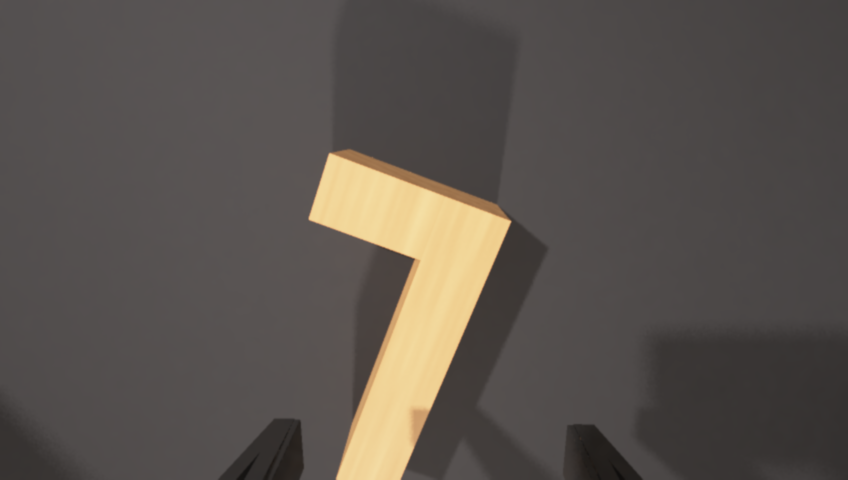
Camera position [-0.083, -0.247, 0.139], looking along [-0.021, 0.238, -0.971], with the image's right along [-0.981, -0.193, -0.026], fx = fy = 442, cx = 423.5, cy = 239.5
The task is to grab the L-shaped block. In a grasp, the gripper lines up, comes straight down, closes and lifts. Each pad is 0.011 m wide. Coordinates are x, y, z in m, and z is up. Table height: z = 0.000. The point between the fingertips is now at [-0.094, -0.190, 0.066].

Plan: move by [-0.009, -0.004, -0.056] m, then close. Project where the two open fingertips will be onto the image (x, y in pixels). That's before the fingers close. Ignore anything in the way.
[383, 315] and [543, 317]

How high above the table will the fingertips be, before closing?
0.010 m

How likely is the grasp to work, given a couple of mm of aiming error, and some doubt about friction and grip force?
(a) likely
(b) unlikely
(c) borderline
a

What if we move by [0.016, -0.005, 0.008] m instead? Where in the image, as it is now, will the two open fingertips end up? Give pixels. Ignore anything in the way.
[204, 432] and [495, 438]

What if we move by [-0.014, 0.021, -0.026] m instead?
[373, 454] and [566, 458]
